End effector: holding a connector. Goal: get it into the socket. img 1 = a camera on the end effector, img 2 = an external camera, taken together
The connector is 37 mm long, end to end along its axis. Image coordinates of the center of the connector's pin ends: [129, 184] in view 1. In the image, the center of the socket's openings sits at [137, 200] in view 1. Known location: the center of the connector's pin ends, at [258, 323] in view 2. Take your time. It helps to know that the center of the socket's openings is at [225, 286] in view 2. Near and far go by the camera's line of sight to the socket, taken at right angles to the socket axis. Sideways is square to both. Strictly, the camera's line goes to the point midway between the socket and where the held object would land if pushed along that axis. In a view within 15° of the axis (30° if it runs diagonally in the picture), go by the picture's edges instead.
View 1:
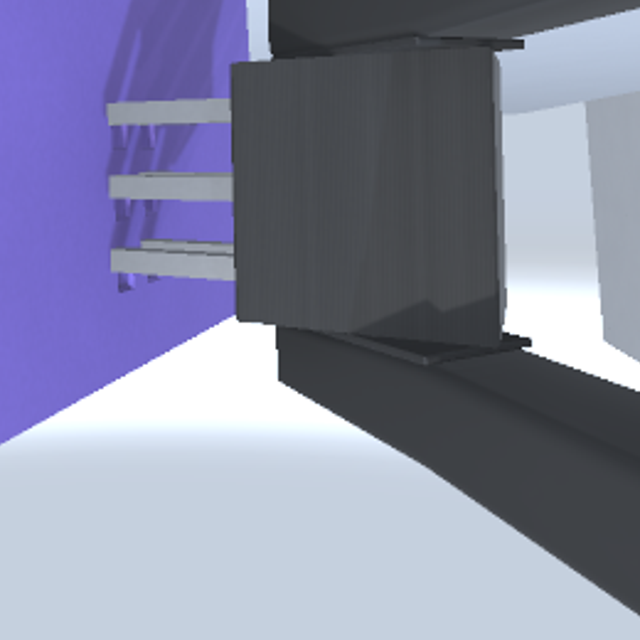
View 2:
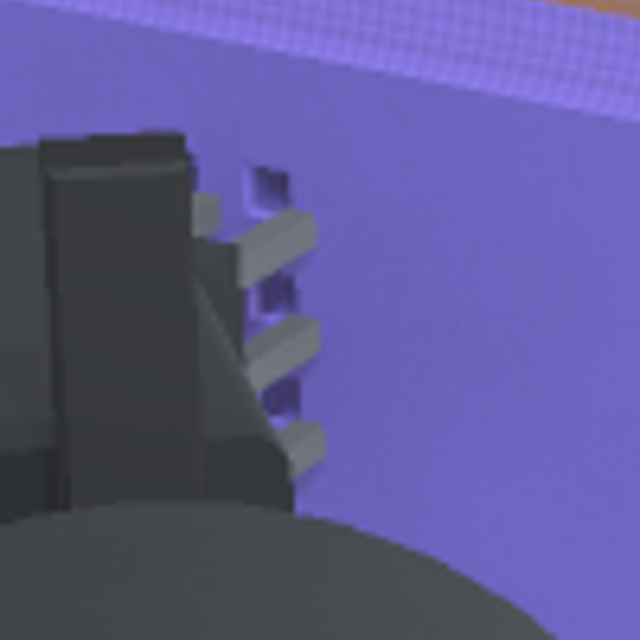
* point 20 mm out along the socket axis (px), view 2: [74, 390]
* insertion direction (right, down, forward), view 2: [0.57, -0.21, 0.79]
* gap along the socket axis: 0.5 mm
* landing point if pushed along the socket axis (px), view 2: [262, 320]
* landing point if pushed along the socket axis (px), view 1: [125, 184]

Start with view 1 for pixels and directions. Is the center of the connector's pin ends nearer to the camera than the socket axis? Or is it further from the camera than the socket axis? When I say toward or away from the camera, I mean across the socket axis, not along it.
nearer

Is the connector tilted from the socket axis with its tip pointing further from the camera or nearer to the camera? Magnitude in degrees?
0°

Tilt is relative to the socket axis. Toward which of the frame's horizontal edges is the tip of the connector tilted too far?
Toward the top edge

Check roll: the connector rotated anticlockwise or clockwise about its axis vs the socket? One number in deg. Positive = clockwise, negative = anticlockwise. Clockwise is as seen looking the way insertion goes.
-1
